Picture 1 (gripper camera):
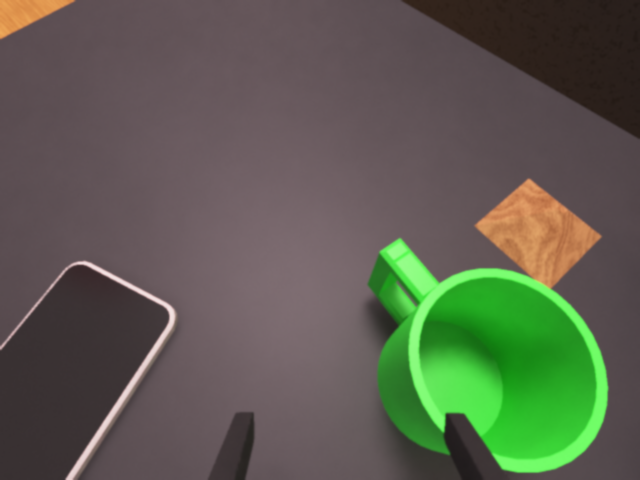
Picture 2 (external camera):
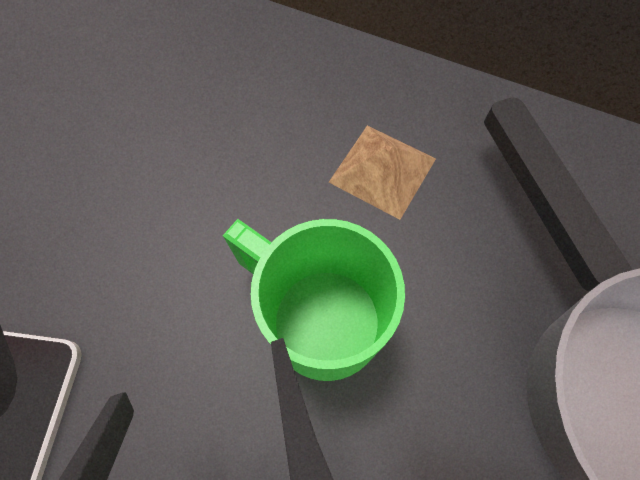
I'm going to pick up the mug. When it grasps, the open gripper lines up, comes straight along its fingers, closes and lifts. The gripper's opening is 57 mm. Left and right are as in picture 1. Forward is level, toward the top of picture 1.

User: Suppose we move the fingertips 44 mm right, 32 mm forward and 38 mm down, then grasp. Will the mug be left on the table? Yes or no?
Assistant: No

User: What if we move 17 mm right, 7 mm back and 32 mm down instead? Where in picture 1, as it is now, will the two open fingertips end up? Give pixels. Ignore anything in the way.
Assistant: [312, 444] and [466, 445]

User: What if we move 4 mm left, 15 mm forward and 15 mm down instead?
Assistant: [251, 376] and [412, 376]
